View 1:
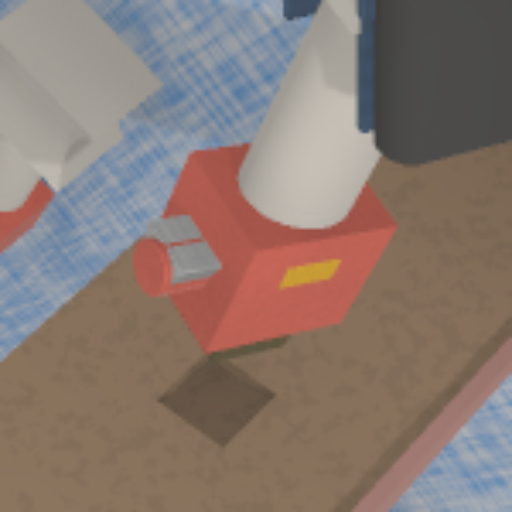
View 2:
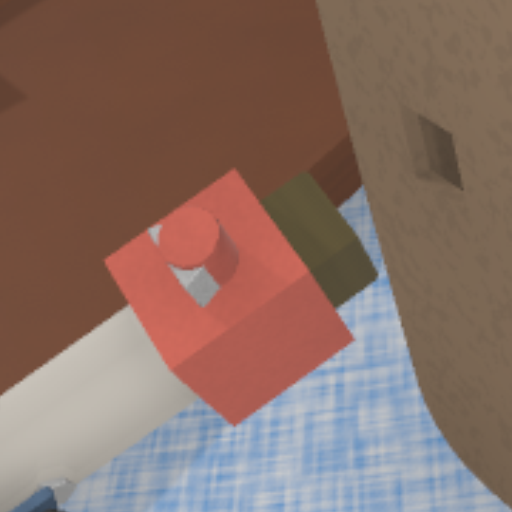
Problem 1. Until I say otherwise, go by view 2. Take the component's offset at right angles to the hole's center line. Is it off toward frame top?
No
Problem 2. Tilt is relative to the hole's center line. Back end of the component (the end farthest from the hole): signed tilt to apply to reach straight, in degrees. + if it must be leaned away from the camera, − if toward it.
-13.9°
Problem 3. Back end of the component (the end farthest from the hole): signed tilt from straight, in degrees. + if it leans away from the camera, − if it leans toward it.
13.9°
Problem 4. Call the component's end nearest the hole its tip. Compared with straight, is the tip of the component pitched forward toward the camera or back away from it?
The tip is pitched forward toward the camera.
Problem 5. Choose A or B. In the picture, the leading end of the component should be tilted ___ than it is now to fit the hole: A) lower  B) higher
A
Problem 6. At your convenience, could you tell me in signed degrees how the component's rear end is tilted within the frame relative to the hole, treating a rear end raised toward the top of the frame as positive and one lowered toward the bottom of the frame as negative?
-7.0°
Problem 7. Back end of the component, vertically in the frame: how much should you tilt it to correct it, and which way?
7.0°, up
